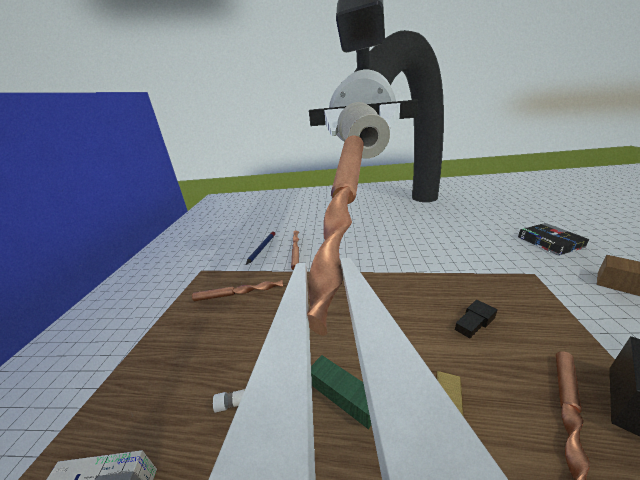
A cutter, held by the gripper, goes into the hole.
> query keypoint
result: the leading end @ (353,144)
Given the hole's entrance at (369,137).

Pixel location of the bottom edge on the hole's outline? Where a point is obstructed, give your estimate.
(368,147)
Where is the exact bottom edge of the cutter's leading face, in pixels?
(353,151)
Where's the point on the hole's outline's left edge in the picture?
(359,137)
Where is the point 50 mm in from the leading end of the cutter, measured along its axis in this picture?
(344,187)
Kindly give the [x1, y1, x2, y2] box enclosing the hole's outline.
[359, 127, 378, 147]
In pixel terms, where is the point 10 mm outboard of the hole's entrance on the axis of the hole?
(372,141)
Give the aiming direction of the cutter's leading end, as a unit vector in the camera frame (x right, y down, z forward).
[0.19, -0.69, 0.70]
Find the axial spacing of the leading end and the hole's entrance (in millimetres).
11 mm
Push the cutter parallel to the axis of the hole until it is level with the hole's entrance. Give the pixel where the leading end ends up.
(351,140)
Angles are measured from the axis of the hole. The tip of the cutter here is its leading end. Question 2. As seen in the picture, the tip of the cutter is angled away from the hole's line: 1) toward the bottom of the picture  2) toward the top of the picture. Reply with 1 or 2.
2
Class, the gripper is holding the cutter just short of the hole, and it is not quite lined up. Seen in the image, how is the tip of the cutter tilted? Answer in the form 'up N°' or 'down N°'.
up 11°
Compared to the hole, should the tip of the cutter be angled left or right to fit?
Left.
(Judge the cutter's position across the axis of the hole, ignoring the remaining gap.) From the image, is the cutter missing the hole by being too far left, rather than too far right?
Yes
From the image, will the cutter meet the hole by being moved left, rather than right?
No
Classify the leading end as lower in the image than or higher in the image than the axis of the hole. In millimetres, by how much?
Lower, 2 mm
